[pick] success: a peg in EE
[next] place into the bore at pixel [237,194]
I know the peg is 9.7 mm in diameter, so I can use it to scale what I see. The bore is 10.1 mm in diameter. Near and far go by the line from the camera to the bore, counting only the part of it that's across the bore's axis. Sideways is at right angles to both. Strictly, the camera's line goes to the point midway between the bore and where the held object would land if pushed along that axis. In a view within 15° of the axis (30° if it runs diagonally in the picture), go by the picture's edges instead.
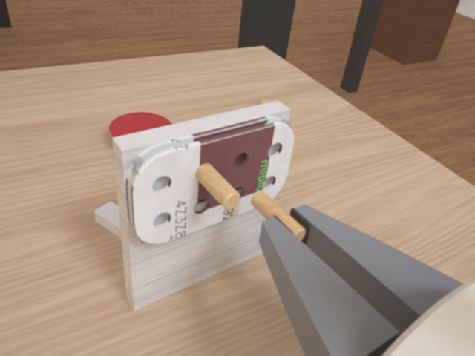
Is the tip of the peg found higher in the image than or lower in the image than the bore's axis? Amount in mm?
higher, 6.4 mm
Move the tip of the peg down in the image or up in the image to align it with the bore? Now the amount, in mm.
down, 6.4 mm
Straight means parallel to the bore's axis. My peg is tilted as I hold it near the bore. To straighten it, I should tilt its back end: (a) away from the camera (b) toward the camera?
b
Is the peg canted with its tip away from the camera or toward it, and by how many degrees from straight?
Tip toward the camera, 3°
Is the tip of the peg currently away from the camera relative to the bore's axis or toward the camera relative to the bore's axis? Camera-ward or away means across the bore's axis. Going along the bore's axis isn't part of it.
toward
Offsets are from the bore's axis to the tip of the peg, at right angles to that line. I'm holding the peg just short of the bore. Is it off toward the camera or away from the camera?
It's off toward the camera.
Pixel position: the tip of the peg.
(256, 197)
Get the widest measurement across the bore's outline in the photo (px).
18 px
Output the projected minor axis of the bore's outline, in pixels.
11 px
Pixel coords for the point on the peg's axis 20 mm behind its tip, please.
(281, 220)
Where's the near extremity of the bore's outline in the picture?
(233, 190)
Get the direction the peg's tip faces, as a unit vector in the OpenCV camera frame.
[-0.59, -0.56, 0.58]
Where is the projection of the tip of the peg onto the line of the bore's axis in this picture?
(254, 211)
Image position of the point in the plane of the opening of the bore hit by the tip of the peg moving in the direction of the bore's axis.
(239, 180)
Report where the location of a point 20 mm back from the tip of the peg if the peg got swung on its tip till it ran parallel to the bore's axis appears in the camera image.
(280, 220)
